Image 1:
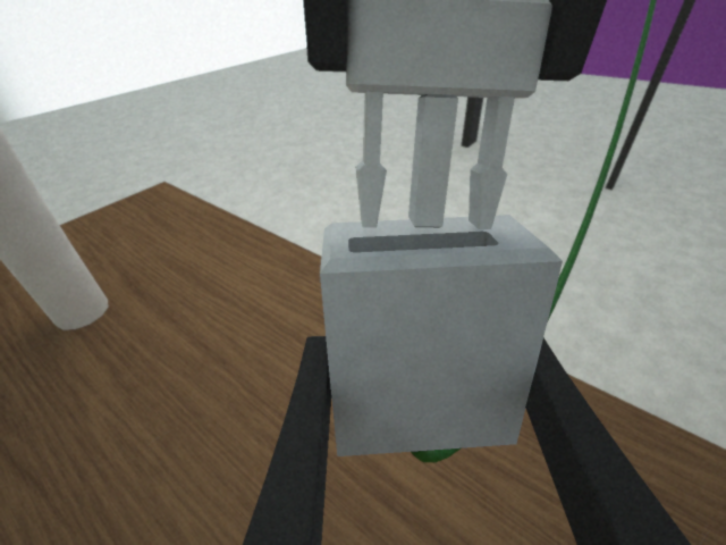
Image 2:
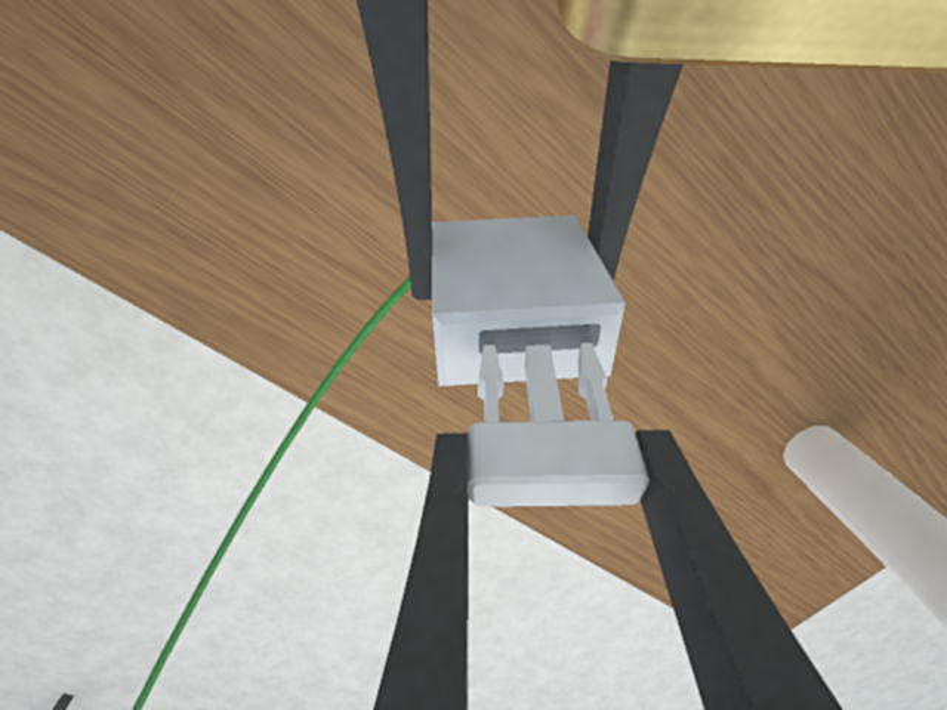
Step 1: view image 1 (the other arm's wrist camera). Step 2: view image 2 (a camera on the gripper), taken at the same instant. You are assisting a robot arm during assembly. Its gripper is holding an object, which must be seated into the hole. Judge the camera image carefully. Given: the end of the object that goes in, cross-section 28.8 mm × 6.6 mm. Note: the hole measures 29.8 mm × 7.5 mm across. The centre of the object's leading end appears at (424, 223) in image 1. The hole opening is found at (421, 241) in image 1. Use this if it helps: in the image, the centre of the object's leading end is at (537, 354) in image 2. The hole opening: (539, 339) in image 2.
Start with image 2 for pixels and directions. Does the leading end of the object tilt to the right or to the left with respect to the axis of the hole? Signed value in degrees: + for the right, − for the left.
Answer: 5

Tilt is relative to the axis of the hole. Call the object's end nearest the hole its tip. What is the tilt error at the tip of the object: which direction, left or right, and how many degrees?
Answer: Right, 5°

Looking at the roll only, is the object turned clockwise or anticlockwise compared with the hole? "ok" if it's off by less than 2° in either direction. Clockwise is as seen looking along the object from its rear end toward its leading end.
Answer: ok

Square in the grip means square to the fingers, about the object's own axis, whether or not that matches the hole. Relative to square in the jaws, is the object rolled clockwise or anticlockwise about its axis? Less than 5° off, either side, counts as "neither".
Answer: neither

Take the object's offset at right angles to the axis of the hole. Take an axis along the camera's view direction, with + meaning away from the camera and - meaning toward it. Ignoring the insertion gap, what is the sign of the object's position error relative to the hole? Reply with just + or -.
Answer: +

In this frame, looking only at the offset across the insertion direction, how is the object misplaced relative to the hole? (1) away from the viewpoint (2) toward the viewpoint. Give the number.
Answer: 1

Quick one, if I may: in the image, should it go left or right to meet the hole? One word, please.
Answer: right

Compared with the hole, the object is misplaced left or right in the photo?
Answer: Left

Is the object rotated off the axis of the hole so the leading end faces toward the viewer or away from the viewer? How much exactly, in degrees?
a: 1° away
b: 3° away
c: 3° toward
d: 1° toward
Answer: c

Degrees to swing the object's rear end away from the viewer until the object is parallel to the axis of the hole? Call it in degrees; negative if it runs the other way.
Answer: -3

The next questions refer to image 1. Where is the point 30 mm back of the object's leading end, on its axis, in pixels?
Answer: (441, 55)

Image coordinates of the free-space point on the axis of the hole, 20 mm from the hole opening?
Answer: (426, 137)

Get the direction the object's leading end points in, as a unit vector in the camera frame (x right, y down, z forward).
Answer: [-0.03, 0.91, 0.40]

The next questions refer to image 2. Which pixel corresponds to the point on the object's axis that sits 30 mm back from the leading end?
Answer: (552, 458)

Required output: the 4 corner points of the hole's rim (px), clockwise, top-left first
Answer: (478, 330), (602, 323), (597, 348), (478, 355)

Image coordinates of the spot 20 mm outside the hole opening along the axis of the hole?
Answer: (555, 396)

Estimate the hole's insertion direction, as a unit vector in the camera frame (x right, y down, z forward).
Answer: [-0.07, -0.62, 0.78]

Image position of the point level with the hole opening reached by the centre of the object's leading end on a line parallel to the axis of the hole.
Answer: (535, 347)

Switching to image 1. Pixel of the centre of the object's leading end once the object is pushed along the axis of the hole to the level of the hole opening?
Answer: (423, 236)

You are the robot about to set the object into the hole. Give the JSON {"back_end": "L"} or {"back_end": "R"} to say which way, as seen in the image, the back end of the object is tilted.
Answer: {"back_end": "R"}

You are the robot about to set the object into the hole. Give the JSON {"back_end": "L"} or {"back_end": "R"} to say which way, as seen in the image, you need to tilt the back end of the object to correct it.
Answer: {"back_end": "L"}
